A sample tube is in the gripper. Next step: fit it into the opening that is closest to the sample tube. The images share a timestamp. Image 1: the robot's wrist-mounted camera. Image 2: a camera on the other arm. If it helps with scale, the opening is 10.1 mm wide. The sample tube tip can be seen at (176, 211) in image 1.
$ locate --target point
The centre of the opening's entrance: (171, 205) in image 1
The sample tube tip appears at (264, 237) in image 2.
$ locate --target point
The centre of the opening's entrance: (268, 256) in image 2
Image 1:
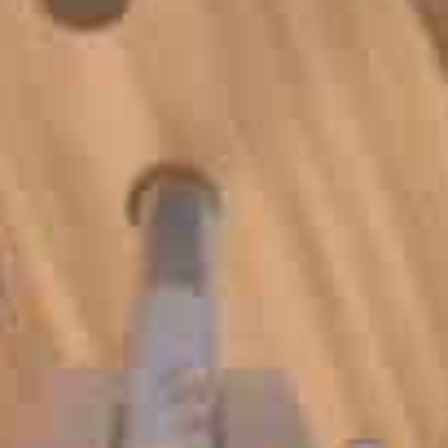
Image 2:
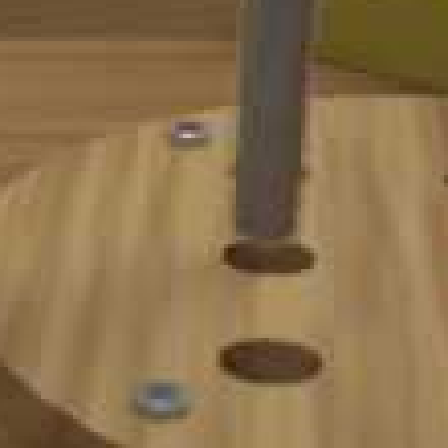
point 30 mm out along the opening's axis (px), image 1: (167, 300)
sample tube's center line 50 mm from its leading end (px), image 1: (169, 421)
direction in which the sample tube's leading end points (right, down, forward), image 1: [0.00, -0.25, 0.97]
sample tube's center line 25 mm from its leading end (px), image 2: (278, 13)
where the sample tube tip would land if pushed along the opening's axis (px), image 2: (263, 255)
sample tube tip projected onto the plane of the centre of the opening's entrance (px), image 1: (177, 206)
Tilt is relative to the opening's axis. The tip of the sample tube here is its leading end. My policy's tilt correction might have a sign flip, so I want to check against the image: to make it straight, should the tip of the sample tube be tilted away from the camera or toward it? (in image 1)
The tip should be tilted away from the camera.
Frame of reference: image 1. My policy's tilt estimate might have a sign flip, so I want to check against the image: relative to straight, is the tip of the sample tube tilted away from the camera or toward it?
The tip is tilted toward the camera.
